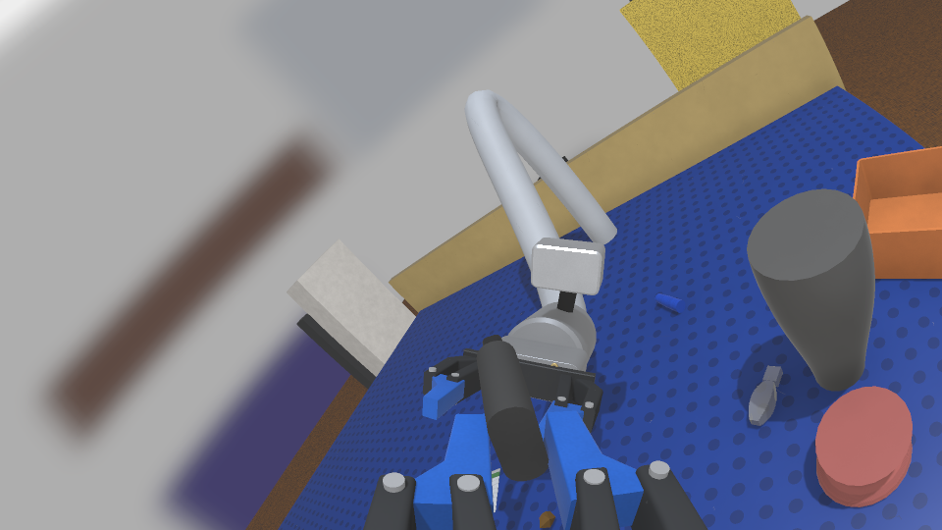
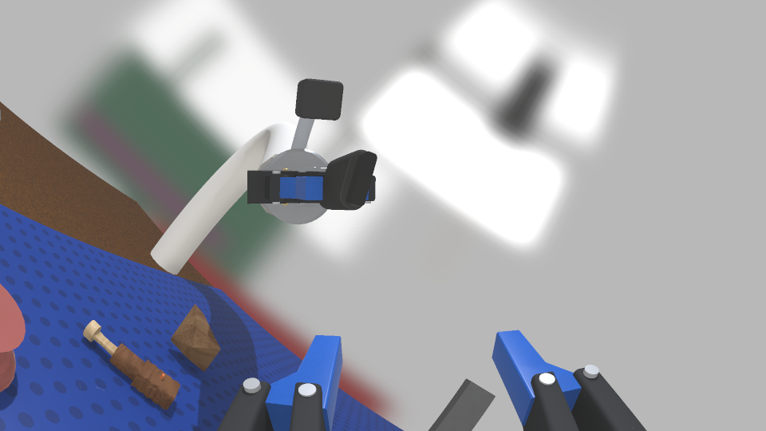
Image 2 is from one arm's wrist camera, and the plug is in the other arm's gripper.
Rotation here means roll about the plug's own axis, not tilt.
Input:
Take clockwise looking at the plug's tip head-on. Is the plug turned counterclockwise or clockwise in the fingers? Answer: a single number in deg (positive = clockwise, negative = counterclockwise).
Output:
17

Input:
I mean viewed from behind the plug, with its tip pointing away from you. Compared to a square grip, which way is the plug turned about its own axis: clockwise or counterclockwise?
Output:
Counterclockwise

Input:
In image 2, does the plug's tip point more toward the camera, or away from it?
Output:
Toward

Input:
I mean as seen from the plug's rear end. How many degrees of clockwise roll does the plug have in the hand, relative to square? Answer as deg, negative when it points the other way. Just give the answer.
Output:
-17

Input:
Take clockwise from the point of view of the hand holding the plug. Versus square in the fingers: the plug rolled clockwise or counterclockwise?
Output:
Counterclockwise
